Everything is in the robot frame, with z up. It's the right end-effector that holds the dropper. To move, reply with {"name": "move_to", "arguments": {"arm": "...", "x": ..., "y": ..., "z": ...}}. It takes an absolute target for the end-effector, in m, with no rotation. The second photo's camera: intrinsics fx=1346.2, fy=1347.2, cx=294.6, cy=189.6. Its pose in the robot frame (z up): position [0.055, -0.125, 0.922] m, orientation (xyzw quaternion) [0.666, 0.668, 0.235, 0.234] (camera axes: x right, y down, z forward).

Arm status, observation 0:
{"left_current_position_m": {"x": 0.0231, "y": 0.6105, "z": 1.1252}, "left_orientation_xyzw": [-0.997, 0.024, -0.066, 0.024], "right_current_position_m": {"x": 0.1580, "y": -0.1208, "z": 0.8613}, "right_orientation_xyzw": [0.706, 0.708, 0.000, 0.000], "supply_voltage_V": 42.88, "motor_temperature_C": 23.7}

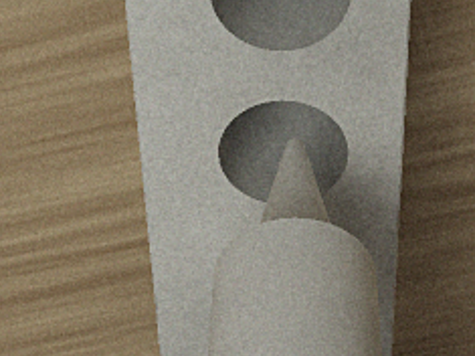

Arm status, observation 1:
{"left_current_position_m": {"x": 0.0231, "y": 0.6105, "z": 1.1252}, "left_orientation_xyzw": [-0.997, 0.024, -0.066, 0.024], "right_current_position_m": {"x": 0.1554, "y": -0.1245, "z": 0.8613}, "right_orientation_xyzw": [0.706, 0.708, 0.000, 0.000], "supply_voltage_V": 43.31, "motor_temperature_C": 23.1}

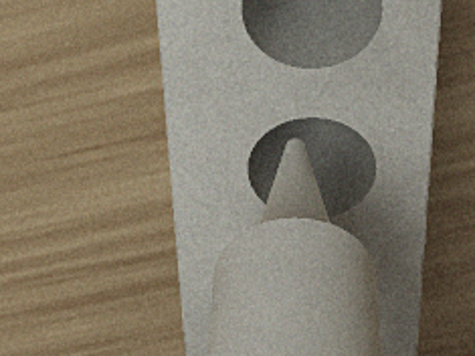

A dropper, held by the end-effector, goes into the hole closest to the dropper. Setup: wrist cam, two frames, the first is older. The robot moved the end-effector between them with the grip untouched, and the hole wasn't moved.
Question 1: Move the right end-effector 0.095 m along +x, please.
{"name": "move_to", "arguments": {"arm": "right", "x": 0.2504, "y": -0.1245, "z": 0.8613}}
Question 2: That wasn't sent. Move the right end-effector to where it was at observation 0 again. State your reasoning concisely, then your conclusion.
Now at {"x": 0.1554, "y": -0.1245, "z": 0.8613}
Move by {"x": 0.0026, "y": 0.0037, "z": 0.0000}
x: 0.1554 + 0.0026 = 0.1580
y: -0.1245 + 0.0037 = -0.1208
z: 0.8613 + 0.0000 = 0.8613
Answer: {"name": "move_to", "arguments": {"arm": "right", "x": 0.1580, "y": -0.1208, "z": 0.8613}}
